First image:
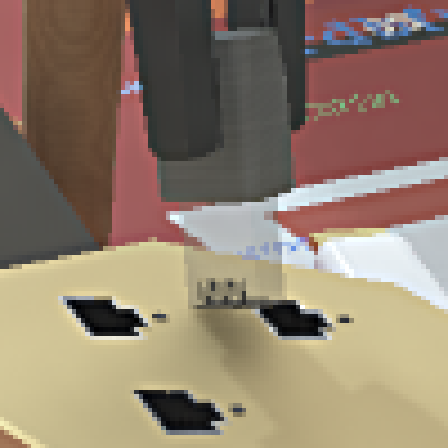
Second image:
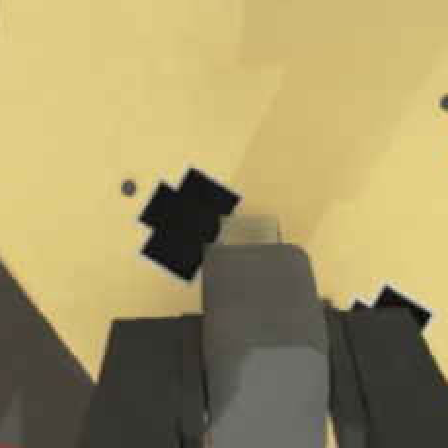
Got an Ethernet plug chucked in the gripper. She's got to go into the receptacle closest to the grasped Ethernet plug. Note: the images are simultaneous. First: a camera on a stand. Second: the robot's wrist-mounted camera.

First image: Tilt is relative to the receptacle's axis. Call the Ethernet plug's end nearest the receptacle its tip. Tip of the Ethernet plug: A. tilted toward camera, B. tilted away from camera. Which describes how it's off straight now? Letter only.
A
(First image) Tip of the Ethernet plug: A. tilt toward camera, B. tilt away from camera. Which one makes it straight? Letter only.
B
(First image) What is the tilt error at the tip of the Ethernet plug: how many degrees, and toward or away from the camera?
12.5° toward the camera
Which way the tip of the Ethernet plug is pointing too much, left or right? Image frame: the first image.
It points too much to the right.
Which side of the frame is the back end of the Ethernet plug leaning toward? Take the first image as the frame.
Left
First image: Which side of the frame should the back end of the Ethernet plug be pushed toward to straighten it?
Right
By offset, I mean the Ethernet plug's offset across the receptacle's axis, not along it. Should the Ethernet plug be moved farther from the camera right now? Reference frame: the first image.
Yes
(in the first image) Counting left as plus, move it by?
-7 mm
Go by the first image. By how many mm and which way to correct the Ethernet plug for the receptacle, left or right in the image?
7 mm right
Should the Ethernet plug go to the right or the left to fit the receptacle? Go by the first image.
It should go to the right.
